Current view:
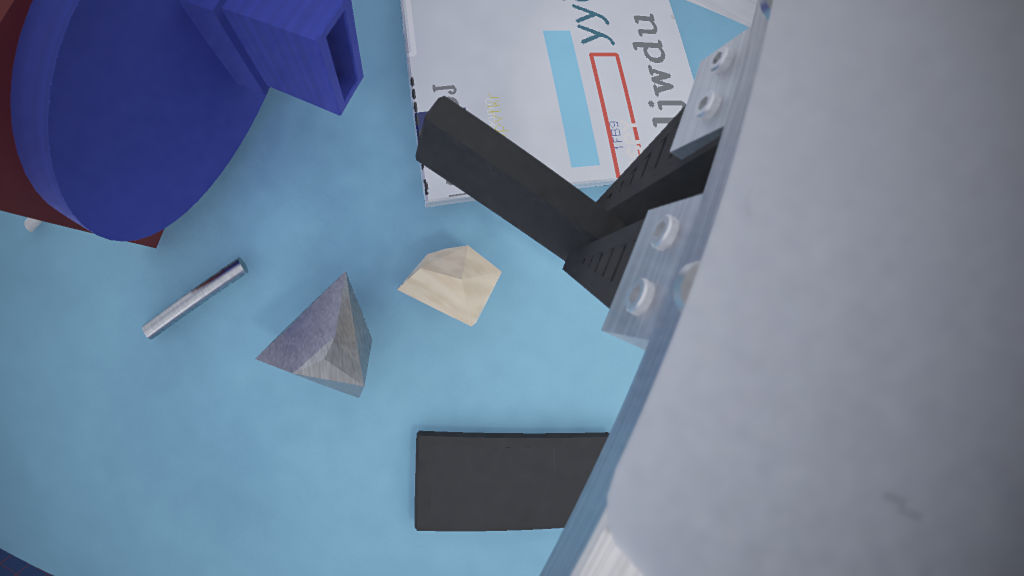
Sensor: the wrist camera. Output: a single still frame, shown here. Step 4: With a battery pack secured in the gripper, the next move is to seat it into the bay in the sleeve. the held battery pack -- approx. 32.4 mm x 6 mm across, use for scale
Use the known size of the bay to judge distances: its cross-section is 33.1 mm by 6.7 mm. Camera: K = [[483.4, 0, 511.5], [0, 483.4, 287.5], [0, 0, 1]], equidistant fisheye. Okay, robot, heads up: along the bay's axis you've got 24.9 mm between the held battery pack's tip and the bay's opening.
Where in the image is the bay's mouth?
(344, 61)
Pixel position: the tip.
(425, 130)
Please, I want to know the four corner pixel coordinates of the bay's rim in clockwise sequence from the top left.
(344, 11), (357, 80), (345, 101), (327, 36)
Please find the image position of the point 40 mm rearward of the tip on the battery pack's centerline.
(570, 230)
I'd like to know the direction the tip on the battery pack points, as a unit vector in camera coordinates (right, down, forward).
[-0.81, -0.54, -0.22]
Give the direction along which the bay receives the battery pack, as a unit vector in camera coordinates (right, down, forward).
[-0.90, -0.41, -0.18]
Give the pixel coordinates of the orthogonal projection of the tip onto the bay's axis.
(440, 102)
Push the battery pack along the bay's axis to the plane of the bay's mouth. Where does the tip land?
(327, 88)
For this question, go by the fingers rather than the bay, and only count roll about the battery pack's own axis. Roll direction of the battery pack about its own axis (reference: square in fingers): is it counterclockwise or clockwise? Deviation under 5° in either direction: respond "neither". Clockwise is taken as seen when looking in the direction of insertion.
neither
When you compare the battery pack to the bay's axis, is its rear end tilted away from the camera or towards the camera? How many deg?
Away, 1°
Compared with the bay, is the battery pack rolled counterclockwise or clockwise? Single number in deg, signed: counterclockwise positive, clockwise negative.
1
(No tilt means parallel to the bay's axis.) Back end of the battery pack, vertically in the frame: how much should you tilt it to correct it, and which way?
9°, up
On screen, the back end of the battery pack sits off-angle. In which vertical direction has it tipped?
Down
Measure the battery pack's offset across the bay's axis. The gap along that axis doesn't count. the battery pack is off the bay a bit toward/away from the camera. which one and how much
toward, 3 mm
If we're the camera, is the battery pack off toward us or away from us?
toward us
